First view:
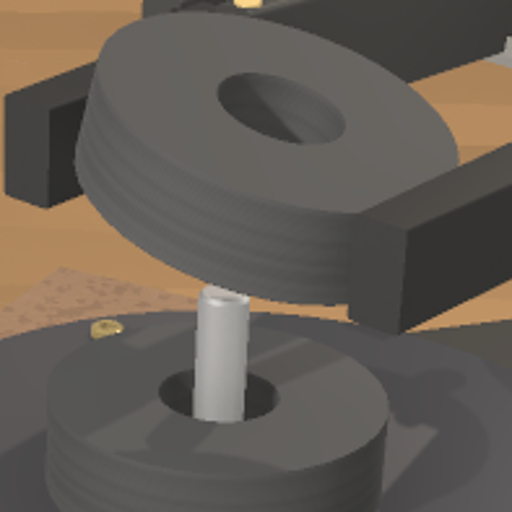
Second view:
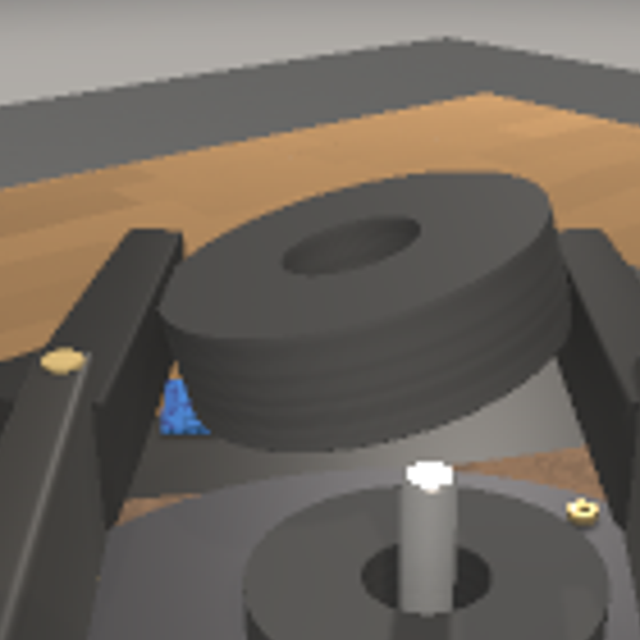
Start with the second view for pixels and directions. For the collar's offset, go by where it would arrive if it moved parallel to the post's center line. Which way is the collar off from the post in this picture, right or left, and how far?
Left, 7.1 mm
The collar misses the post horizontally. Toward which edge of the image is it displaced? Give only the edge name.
left
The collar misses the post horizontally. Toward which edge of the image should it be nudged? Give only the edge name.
right
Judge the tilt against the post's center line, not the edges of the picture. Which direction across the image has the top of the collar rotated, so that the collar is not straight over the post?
Left
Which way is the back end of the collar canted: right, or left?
It's canted left.
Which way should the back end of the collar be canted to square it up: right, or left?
It should be canted right.
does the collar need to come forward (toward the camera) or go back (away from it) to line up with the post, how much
forward, 3.2 mm
